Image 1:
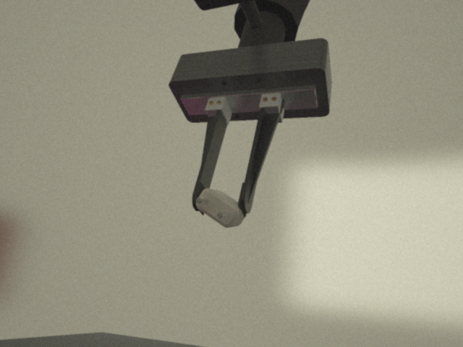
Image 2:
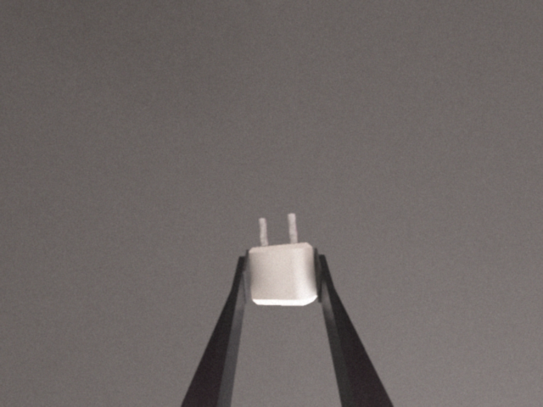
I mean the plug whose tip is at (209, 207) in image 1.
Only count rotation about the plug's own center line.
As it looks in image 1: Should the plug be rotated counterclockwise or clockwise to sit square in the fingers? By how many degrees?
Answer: counterclockwise, 31°
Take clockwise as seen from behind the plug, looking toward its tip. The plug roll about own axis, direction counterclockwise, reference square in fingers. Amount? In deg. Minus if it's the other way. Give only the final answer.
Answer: 31
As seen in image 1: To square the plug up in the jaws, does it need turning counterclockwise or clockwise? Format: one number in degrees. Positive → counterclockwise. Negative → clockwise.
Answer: 31
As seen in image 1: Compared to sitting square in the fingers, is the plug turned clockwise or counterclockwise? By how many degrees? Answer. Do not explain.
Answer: clockwise, 31°
